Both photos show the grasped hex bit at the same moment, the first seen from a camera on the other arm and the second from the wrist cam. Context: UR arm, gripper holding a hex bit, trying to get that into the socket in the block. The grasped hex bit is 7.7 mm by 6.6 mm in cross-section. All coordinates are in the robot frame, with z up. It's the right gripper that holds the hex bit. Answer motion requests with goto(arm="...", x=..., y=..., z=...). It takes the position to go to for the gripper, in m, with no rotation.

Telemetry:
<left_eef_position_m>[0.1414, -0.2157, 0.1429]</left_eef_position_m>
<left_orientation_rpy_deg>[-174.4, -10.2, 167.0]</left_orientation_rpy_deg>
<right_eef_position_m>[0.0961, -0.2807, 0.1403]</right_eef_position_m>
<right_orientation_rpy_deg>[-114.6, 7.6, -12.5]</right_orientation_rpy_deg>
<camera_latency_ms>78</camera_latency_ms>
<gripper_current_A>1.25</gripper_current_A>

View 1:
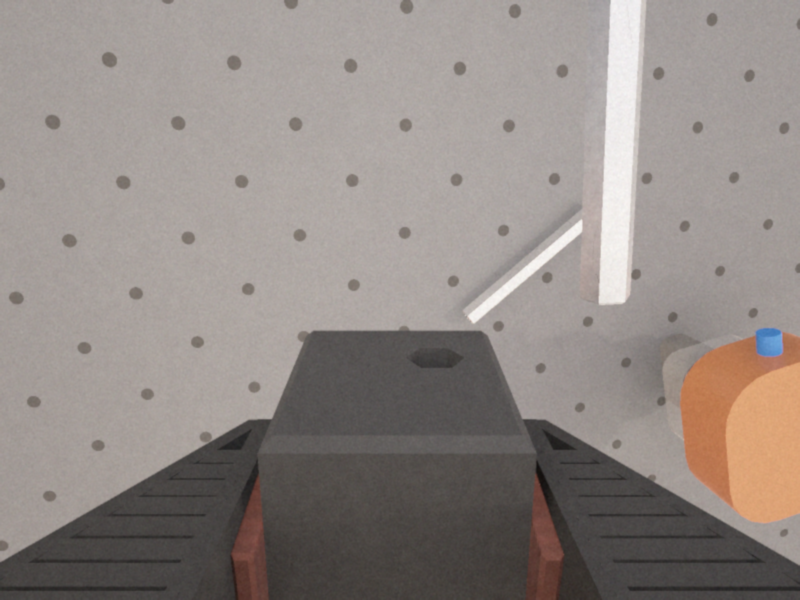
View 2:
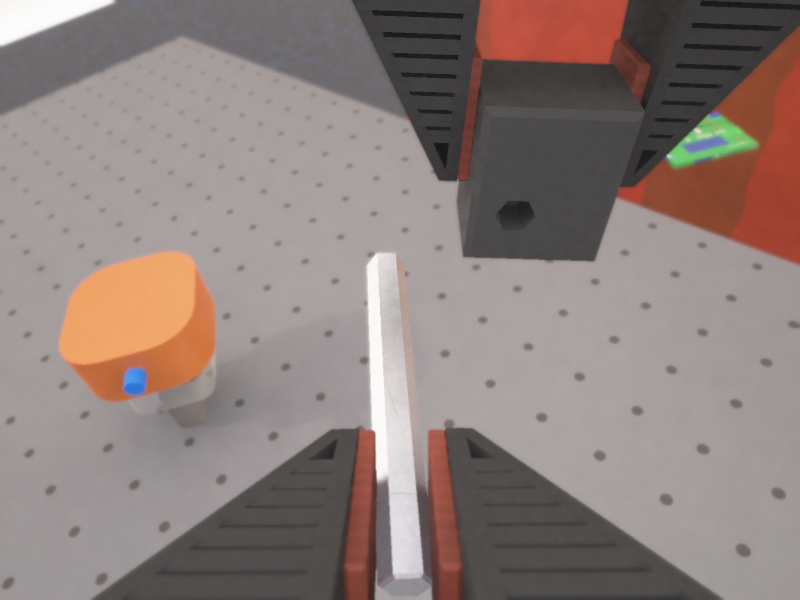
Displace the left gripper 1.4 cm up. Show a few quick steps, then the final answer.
Now at [0.1414, -0.2157, 0.1429]
Move by [0.0000, 0.0000, 0.0140]
x: 0.1414 + 0.0000 = 0.1414
y: -0.2157 + 0.0000 = -0.2157
z: 0.1429 + 0.0140 = 0.1569
So: goto(arm="left", x=0.1414, y=-0.2157, z=0.1569)
